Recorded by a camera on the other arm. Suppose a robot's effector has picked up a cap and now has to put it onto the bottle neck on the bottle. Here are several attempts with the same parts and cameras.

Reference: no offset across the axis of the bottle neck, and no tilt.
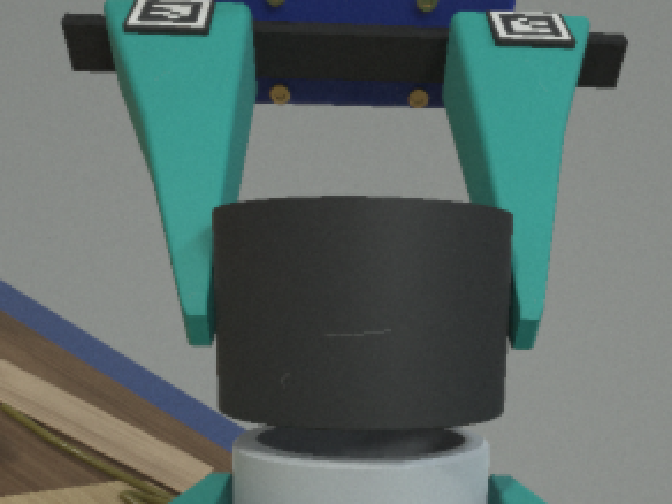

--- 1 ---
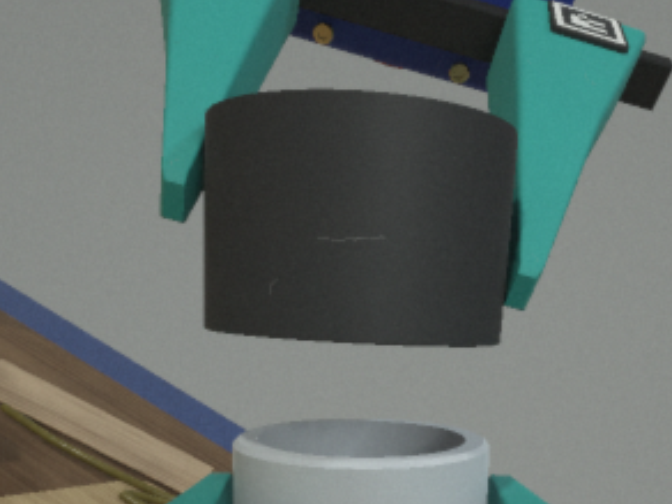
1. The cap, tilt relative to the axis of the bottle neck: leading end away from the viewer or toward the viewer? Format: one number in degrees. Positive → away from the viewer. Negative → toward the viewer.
0

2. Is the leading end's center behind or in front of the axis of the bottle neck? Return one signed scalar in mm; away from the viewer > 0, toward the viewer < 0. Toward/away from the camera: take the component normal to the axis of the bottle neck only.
-1.9

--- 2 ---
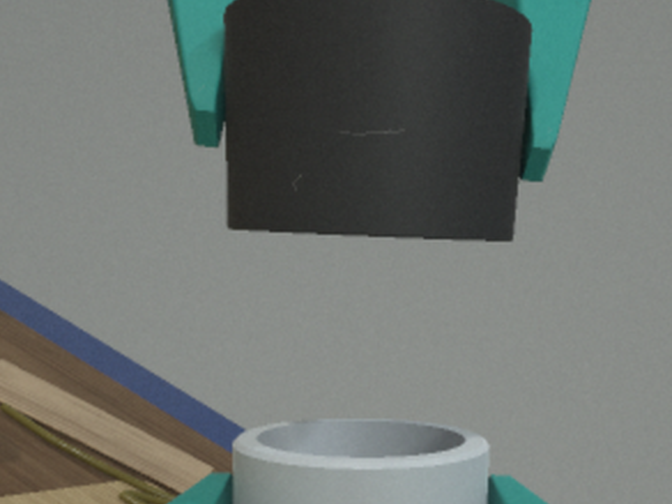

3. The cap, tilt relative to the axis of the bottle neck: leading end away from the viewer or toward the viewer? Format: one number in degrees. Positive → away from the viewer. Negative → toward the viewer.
5

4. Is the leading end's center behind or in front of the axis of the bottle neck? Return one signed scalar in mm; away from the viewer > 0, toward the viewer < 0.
5.6

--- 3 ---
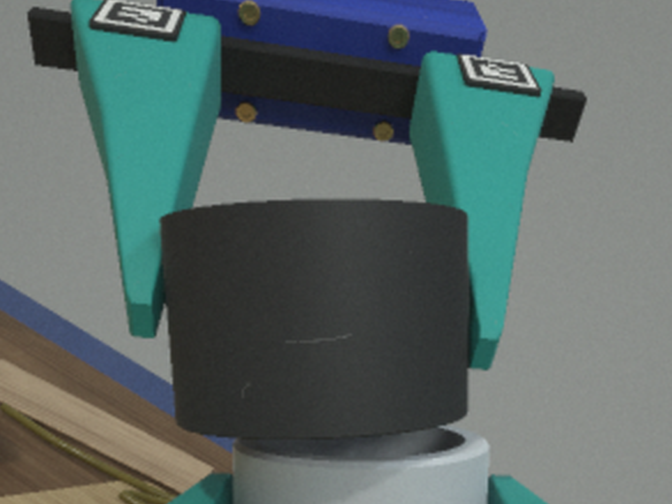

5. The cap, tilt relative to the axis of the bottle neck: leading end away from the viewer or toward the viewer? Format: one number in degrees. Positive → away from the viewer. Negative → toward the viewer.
0

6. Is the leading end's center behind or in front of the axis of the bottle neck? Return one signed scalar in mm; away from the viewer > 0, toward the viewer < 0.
-2.2

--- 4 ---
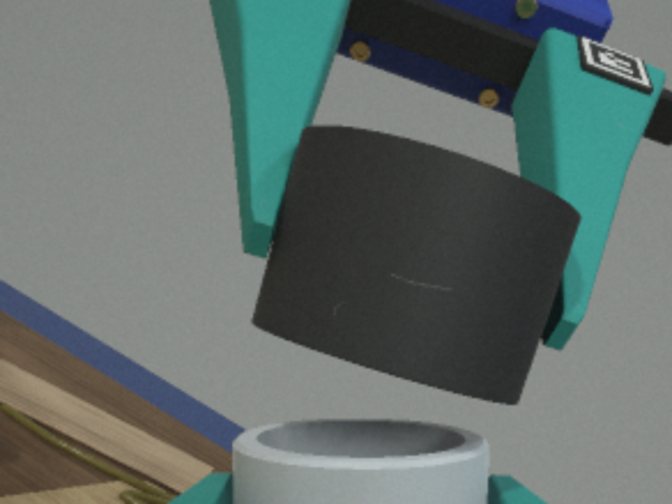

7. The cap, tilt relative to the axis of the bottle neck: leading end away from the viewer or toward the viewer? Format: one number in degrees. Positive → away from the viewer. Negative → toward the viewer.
0

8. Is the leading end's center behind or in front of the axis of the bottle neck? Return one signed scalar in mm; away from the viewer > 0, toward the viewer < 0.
4.0

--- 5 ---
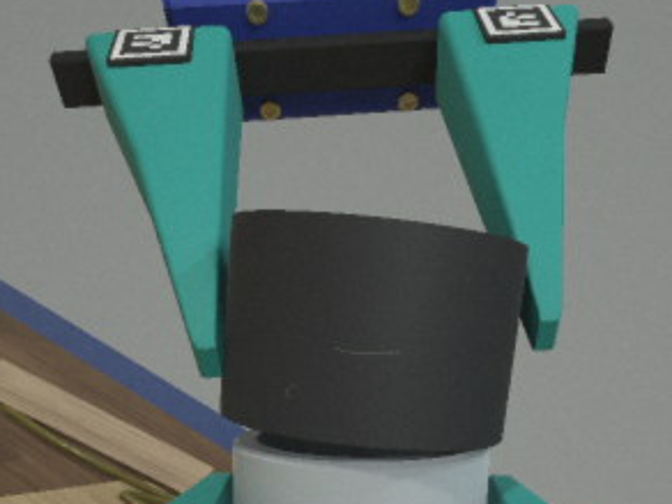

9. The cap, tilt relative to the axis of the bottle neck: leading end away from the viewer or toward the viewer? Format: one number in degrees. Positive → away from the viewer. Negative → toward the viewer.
0

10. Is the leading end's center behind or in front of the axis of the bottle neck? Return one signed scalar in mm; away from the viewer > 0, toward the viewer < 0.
0.1
